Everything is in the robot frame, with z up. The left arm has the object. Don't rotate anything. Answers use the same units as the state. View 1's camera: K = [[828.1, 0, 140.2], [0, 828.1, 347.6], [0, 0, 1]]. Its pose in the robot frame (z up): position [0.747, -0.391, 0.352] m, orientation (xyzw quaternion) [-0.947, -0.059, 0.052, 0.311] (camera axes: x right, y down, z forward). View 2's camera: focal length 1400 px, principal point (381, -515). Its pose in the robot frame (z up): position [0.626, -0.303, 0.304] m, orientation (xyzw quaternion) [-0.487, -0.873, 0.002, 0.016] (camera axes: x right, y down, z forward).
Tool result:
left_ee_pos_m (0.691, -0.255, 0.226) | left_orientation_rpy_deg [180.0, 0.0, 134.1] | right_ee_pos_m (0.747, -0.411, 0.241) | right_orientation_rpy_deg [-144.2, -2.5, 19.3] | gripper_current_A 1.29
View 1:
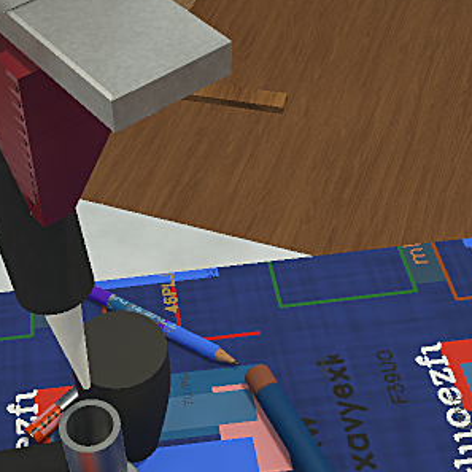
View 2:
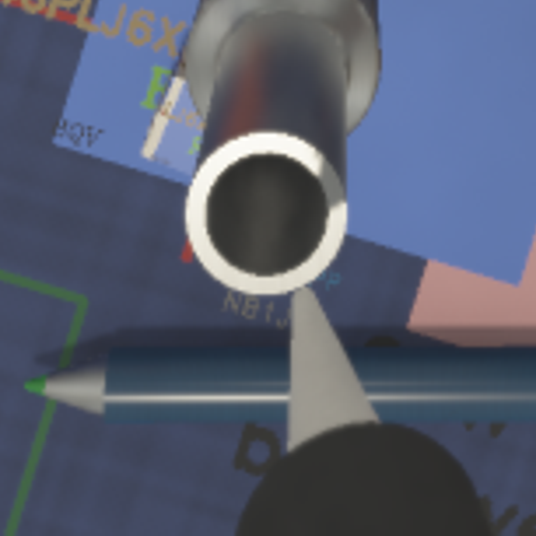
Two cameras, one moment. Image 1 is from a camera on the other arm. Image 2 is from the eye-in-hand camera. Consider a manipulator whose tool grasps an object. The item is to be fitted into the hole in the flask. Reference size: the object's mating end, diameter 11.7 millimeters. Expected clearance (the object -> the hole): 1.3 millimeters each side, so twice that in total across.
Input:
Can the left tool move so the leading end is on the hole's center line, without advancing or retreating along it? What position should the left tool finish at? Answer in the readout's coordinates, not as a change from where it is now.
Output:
(0.691, -0.260, 0.226)
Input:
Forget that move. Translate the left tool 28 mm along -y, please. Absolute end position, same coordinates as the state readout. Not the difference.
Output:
(0.691, -0.283, 0.226)
